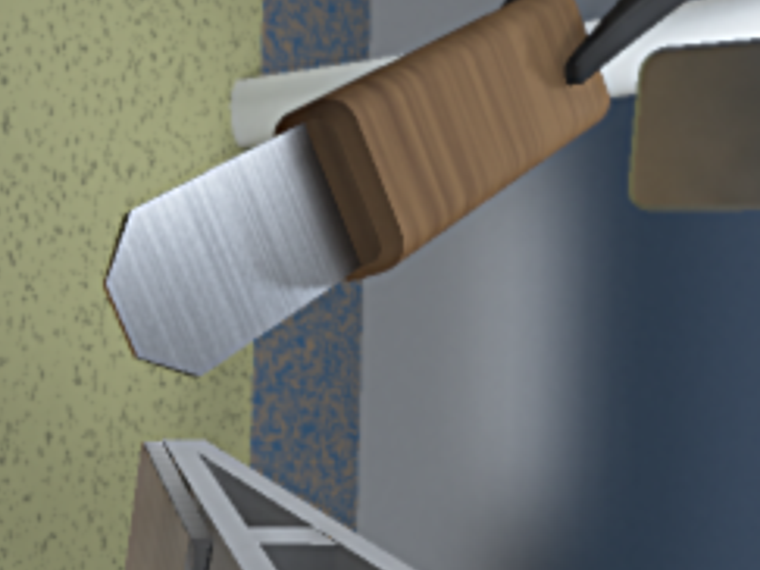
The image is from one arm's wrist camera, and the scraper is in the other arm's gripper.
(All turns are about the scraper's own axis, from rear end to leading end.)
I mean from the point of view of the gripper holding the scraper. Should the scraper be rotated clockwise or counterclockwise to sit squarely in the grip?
Counterclockwise
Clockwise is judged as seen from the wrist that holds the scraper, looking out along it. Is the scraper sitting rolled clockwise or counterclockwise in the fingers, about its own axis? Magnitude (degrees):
Clockwise, 17.9 deg
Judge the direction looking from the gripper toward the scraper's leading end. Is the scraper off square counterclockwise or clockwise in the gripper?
Clockwise
